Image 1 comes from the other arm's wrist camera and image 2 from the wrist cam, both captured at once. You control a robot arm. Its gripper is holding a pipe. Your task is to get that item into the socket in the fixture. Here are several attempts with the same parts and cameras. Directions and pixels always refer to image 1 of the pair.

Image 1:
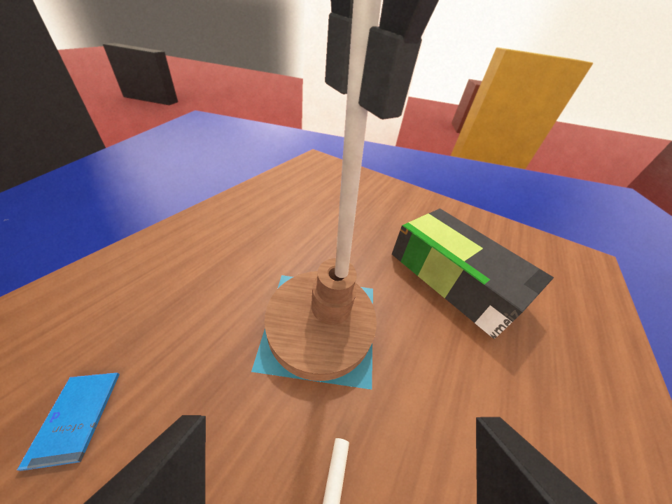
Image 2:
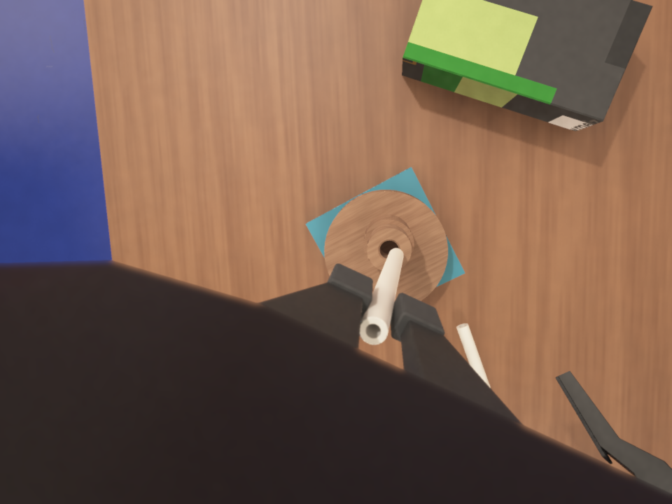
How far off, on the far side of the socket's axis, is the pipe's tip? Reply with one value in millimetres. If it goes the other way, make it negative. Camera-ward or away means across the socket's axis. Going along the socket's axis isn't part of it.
-2
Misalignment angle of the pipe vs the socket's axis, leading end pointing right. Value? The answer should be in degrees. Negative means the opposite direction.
4
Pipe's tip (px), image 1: [341, 272]

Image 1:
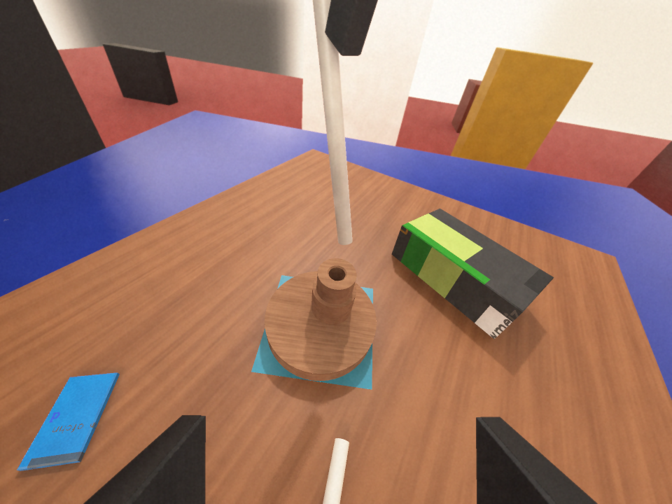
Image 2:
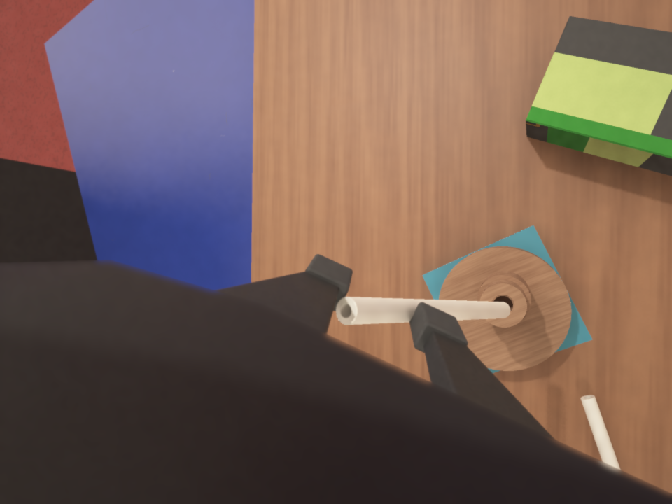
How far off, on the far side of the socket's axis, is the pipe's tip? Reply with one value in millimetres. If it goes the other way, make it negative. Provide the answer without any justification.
2
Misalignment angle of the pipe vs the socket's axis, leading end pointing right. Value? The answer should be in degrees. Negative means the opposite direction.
14
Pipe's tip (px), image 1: [345, 241]
